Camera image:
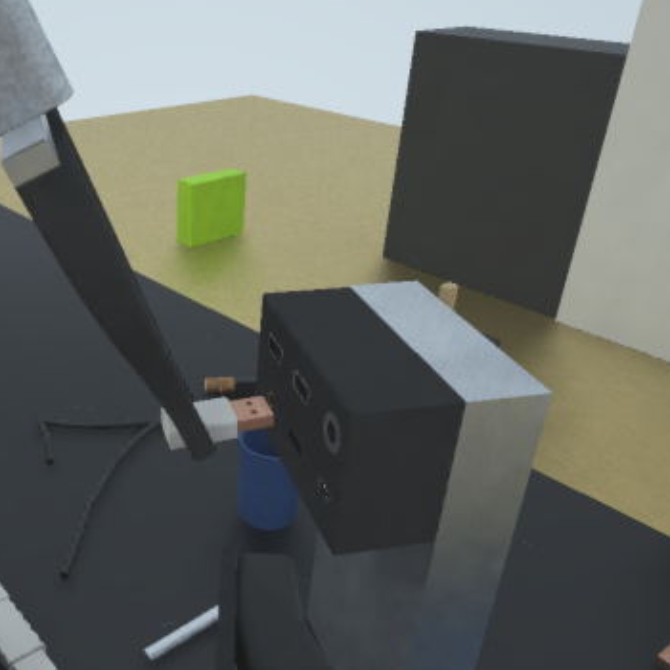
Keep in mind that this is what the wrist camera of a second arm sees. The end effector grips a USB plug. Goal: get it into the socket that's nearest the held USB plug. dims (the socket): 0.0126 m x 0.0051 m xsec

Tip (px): (268, 410)
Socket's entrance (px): (301, 387)
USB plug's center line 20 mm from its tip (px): (208, 421)
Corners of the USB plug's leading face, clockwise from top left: (262, 395), (274, 414), (274, 426), (263, 406)
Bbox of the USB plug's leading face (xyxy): [262, 395, 274, 426]
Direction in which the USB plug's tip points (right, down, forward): [0.97, -0.16, 0.16]
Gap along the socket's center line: 0.0120 m
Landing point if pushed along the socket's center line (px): (303, 406)
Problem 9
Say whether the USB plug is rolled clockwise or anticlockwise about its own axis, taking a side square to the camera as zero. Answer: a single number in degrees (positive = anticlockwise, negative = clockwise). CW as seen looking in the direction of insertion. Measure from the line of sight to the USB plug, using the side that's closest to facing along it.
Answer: -34.6
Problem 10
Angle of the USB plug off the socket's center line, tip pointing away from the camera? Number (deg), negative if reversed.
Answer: -2.6
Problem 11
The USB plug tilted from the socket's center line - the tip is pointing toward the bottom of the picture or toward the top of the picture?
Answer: Up
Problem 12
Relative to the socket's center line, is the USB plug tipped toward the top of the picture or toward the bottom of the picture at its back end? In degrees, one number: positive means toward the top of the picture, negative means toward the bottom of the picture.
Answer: -4.1
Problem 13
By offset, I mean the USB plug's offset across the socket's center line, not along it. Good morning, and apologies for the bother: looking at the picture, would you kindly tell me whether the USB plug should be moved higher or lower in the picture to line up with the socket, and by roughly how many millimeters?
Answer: Higher, by 6.5 mm
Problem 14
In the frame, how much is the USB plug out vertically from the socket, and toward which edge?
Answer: 6.5 mm, toward the bottom edge
